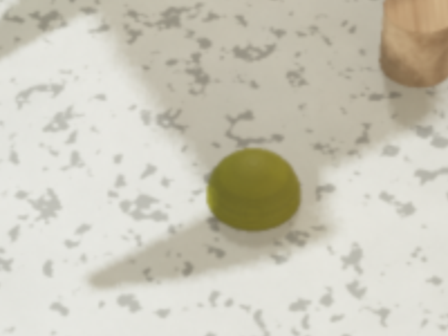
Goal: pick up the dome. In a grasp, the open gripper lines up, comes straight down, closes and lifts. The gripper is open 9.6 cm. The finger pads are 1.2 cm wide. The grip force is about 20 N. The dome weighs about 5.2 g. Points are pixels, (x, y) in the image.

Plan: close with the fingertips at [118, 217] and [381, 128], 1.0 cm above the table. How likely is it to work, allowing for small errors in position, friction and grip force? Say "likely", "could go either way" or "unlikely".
could go either way
